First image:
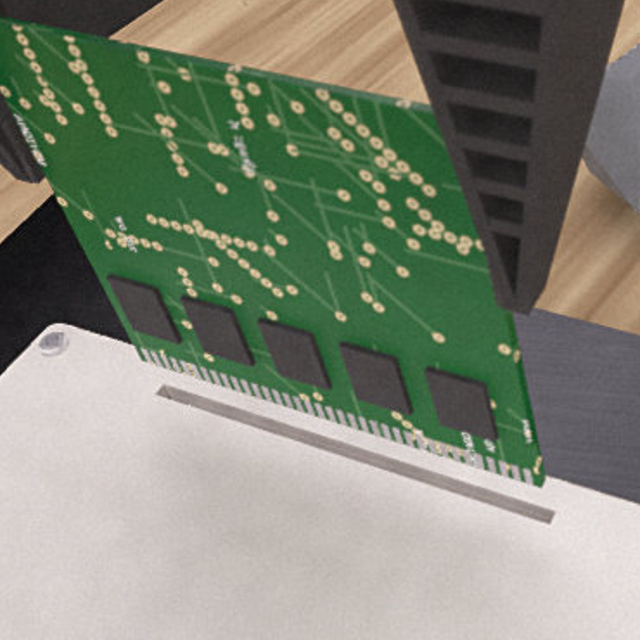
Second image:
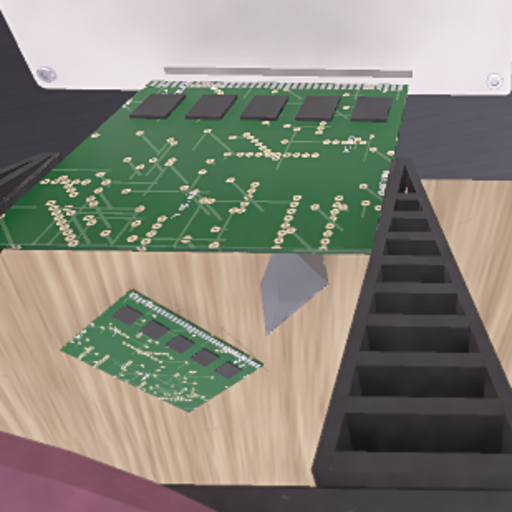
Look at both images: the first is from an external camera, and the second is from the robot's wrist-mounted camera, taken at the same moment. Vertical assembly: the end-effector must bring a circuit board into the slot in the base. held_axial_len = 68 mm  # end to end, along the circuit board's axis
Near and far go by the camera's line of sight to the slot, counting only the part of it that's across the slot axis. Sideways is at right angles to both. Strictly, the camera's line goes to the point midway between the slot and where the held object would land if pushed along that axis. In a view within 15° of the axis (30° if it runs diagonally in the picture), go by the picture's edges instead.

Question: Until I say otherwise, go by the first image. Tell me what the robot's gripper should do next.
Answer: It's lined up and straight, so slide it straight in.
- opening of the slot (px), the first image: (343, 449)
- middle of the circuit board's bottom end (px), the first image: (331, 417)
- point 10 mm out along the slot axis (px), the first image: (328, 410)
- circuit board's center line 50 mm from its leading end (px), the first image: (239, 175)
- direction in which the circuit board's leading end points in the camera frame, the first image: [0.09, 0.73, 0.68]
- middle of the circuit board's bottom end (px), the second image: (280, 84)
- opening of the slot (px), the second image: (288, 72)
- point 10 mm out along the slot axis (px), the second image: (278, 87)
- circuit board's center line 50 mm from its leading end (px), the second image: (212, 189)
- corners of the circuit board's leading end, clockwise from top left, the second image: (156, 80), (402, 83), (403, 89), (158, 85)
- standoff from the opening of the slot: 8.3 mm
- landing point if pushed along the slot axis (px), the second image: (288, 72)
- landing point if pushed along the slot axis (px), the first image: (343, 449)
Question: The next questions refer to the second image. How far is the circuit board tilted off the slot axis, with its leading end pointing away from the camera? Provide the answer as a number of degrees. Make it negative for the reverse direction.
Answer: 0
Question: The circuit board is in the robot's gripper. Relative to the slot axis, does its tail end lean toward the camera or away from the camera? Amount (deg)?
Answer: 0°
